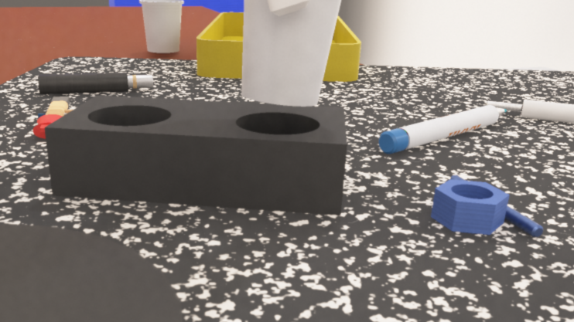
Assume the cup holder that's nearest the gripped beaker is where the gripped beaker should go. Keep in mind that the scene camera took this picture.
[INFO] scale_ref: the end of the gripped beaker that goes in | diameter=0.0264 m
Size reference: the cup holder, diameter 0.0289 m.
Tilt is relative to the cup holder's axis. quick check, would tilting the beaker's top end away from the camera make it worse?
yes
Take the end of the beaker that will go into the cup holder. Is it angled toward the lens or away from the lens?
Toward the lens
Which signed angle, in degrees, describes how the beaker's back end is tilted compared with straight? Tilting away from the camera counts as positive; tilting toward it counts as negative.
+5°
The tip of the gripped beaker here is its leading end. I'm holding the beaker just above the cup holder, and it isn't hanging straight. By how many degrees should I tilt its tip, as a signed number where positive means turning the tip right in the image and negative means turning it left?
5°
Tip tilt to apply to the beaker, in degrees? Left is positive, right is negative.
-5°
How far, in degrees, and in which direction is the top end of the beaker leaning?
5° to the right
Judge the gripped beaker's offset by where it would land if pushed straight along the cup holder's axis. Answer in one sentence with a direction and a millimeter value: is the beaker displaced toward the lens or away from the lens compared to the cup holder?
It is displaced 5.5 mm away from the lens.
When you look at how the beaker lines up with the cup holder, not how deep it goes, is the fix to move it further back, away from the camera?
No
